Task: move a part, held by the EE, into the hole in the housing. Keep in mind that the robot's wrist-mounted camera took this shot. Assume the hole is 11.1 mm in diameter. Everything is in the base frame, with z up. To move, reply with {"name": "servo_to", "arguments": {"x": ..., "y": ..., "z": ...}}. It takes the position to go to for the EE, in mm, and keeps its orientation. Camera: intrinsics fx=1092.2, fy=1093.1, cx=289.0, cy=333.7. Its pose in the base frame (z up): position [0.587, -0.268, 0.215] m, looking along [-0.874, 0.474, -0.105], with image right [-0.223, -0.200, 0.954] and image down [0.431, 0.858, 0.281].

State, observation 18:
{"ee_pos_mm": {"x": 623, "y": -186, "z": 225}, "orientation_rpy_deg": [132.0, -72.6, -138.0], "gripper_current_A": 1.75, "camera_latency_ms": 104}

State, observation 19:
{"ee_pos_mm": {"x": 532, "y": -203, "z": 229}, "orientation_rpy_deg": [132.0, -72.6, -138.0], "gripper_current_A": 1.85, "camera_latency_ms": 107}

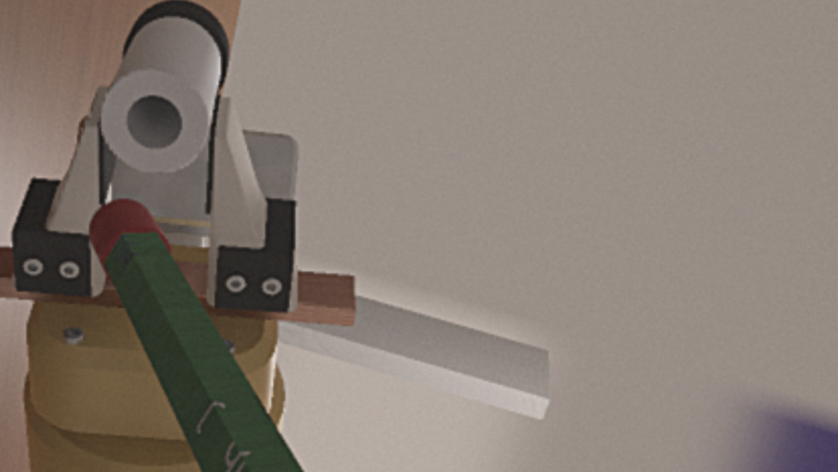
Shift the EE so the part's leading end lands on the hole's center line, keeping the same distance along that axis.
{"name": "servo_to", "arguments": {"x": 532, "y": -205, "z": 229}}
